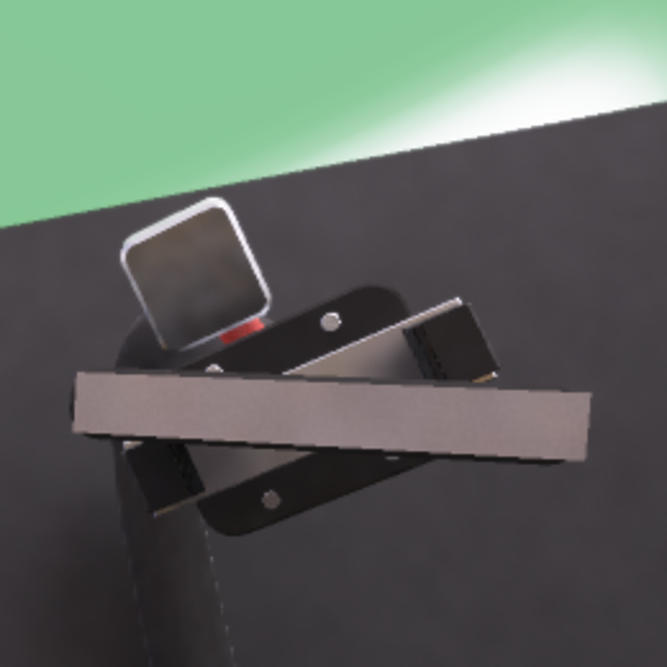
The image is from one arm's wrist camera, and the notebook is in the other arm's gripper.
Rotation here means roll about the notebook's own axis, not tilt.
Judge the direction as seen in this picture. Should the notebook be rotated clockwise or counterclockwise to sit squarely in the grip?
Counterclockwise

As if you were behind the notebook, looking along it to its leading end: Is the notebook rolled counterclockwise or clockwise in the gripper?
Counterclockwise

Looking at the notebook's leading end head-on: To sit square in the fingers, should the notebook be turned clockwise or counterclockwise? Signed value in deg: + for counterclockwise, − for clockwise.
+27
